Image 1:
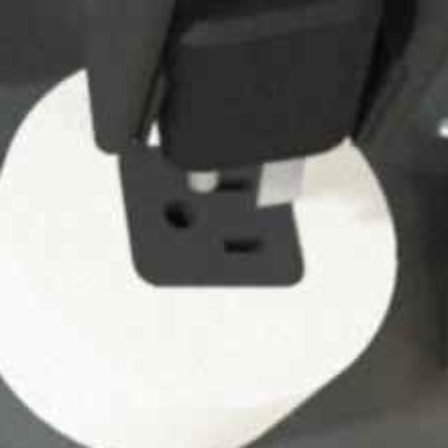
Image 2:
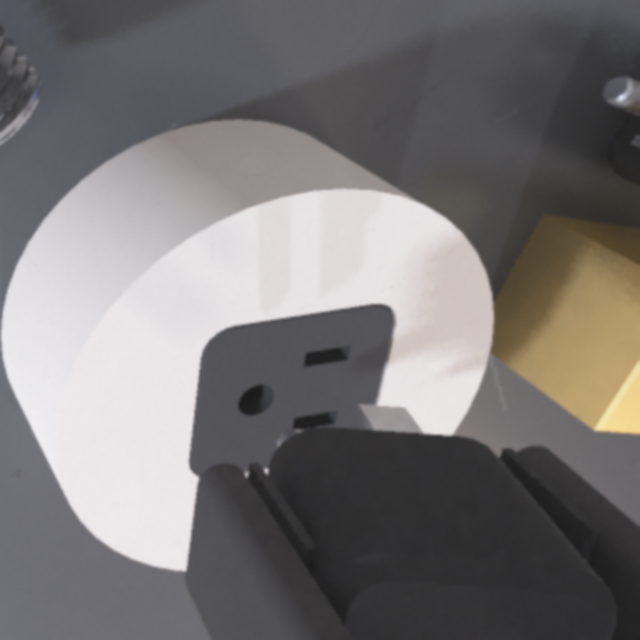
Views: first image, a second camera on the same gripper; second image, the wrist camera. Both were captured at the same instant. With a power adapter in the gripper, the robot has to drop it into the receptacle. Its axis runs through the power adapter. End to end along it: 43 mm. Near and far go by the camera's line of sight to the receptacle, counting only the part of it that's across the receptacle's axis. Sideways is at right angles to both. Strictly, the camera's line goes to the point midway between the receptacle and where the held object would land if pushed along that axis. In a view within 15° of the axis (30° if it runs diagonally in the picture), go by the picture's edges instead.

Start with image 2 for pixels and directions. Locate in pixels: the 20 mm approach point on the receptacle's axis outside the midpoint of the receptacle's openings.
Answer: (372, 481)

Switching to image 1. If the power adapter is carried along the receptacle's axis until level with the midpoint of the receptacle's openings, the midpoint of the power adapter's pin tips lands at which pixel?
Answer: (211, 216)

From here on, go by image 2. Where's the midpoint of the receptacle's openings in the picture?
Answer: (290, 394)

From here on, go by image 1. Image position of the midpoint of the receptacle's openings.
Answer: (211, 214)

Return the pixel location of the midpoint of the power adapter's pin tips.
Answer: (239, 176)

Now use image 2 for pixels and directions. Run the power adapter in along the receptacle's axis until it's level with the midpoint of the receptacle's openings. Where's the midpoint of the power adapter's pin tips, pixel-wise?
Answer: (290, 396)

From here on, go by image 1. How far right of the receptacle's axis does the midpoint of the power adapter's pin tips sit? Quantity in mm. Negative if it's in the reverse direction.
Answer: +0.2

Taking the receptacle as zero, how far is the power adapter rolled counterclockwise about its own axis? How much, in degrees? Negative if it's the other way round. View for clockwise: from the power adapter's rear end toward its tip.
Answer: -3

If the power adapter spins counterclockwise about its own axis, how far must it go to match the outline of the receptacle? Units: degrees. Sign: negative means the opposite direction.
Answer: +3

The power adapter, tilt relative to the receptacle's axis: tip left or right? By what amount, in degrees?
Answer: 19° right

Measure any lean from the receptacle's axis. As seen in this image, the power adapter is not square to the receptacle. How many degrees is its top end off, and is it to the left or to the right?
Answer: 19 degrees, to the left

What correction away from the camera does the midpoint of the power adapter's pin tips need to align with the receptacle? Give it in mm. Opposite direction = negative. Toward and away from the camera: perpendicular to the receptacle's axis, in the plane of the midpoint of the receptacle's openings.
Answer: +0.3

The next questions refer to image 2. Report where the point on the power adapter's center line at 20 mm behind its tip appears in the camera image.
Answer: (383, 532)

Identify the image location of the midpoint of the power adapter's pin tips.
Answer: (335, 444)

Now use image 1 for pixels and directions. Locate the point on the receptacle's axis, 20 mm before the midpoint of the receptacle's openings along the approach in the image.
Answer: (260, 143)

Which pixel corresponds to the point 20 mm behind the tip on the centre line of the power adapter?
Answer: (249, 85)

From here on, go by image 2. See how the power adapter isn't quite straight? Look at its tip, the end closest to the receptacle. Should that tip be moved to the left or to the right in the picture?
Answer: Left

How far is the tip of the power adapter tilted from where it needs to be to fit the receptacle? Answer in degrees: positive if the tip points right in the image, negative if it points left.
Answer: +9°
